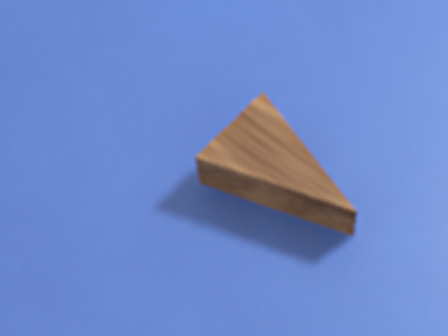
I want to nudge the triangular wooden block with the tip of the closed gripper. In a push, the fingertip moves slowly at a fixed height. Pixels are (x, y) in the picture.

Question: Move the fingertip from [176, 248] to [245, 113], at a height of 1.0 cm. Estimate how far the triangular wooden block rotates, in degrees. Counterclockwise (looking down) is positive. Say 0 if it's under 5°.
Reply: -66
